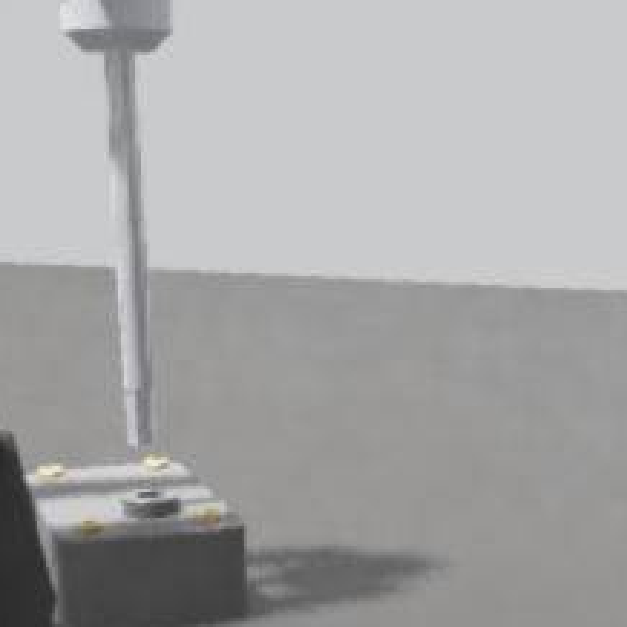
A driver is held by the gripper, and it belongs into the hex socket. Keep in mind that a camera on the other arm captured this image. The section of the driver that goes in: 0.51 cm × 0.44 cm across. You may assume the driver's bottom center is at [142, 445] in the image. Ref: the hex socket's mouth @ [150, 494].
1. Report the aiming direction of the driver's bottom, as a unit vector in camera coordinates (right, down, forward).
[0.01, 0.95, 0.30]

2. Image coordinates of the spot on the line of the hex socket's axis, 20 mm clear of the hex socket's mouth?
[143, 378]

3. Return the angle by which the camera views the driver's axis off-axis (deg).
79

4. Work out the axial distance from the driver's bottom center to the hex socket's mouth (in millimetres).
7.9

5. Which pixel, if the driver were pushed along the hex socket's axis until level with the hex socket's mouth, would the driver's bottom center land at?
[145, 489]

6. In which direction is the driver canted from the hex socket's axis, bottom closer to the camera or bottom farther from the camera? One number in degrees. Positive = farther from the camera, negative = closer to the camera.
1

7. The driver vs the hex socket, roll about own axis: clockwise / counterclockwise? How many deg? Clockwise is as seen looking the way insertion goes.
Hard to tell from this view: somewhere between 32° clockwise and 13° counterclockwise. A closer look or another angle would help.

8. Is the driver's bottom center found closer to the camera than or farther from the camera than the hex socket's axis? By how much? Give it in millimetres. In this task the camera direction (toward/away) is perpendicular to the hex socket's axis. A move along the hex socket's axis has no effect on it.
Unclear from this view: somewhere between 2.0 mm closer and 8.0 mm farther. A closer look or another angle would help.

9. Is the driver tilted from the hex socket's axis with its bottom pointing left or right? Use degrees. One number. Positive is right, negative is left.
0
